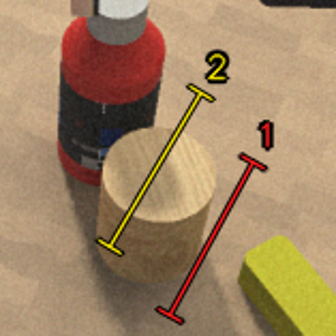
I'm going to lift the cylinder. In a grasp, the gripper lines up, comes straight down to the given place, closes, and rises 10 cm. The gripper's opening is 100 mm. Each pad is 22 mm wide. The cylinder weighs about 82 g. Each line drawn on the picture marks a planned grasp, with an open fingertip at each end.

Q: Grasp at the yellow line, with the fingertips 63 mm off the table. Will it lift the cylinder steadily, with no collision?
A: No.
